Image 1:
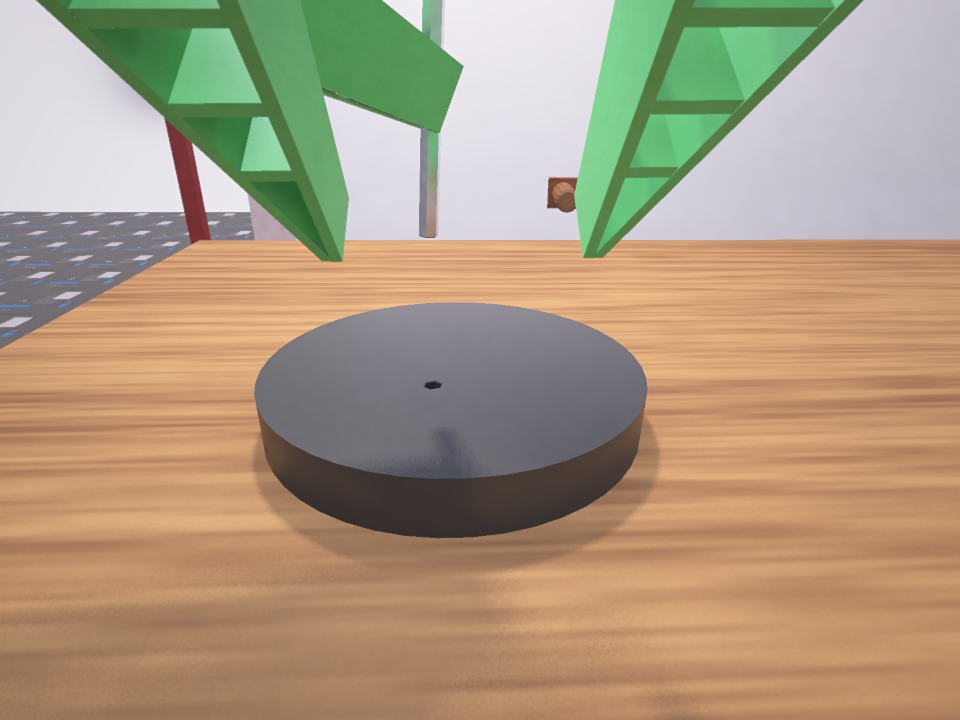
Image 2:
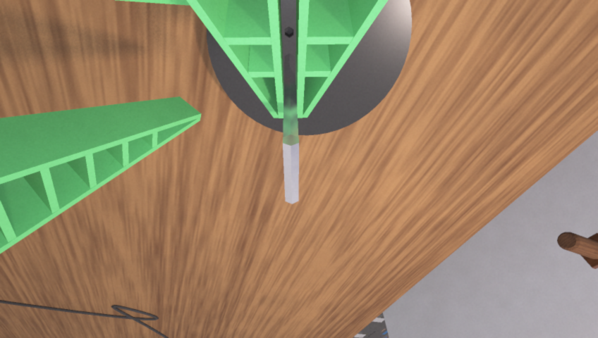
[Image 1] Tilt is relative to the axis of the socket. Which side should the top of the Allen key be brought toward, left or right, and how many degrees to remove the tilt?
Left, 3°
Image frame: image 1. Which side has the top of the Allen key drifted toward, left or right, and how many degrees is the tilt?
Right, 3°
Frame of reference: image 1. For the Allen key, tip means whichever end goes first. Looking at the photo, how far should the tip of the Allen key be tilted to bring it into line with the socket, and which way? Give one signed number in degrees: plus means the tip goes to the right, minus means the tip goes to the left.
3°
